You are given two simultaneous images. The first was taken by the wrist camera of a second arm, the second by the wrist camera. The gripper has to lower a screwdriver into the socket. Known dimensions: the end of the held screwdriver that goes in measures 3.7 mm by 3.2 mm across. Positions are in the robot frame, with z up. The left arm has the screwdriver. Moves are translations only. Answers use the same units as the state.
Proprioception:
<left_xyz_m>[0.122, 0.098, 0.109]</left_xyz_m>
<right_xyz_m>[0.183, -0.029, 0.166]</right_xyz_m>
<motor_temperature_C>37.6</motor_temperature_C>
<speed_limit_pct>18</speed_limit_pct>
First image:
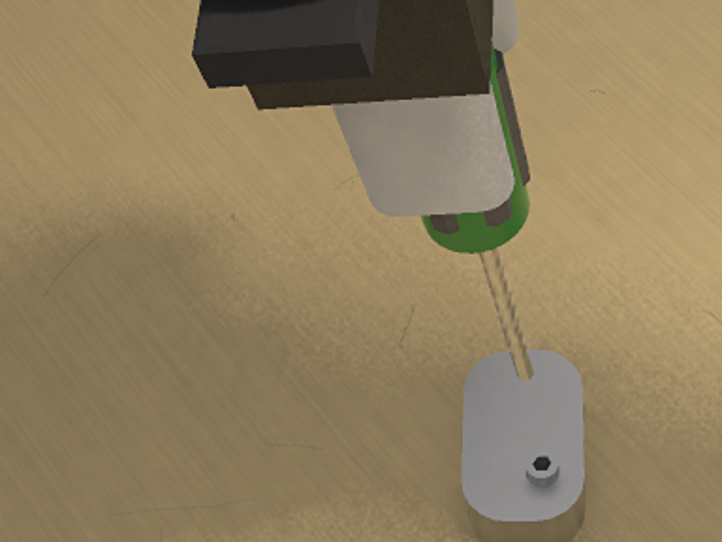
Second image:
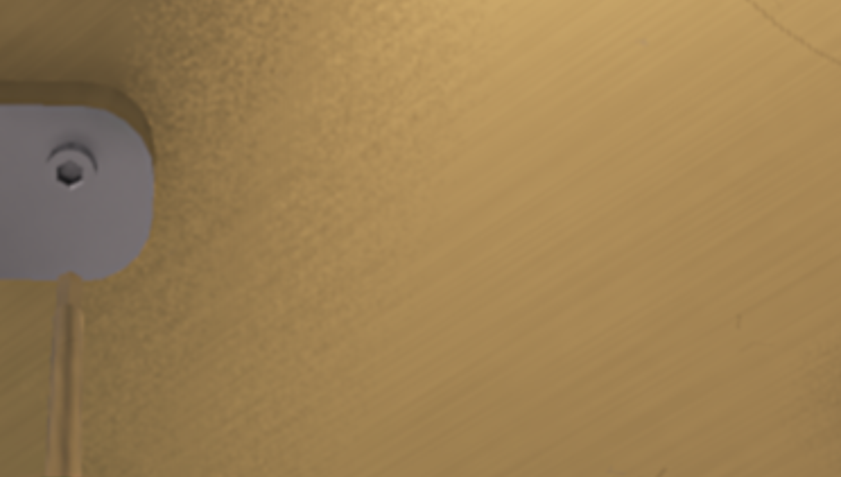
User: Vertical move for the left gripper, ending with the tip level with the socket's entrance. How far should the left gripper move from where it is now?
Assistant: [0.000, 0.000, -0.045]
